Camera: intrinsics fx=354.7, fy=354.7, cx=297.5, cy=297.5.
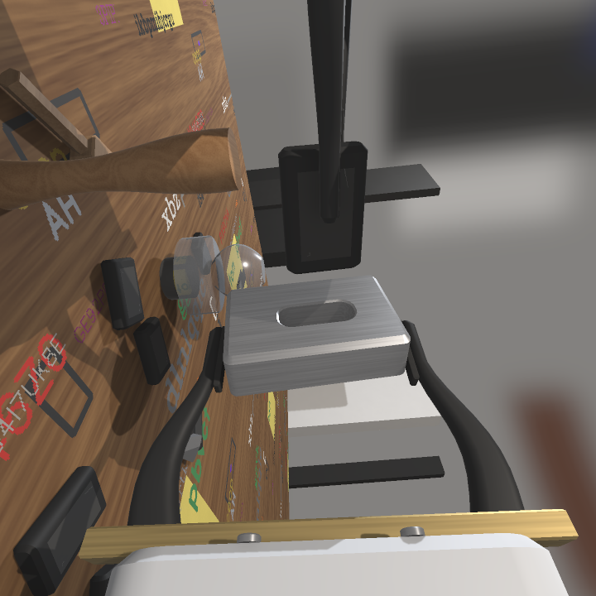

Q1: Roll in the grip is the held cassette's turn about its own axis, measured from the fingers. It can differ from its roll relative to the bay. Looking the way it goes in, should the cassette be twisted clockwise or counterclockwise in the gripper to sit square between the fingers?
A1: It should be twisted clockwise in the gripper.
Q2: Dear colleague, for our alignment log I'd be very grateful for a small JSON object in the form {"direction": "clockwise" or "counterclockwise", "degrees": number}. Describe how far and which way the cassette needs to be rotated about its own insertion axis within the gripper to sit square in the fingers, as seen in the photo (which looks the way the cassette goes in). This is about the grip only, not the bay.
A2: {"direction": "clockwise", "degrees": 17.2}
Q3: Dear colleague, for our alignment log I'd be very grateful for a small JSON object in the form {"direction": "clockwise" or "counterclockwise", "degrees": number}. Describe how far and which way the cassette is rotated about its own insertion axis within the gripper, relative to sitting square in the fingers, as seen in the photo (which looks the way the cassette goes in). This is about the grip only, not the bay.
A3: {"direction": "counterclockwise", "degrees": 17.2}
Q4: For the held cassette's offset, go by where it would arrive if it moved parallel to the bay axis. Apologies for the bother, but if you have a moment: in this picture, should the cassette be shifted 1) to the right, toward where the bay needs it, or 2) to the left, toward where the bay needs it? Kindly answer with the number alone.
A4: 2
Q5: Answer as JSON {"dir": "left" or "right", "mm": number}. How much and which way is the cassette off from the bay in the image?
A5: {"dir": "right", "mm": 2}
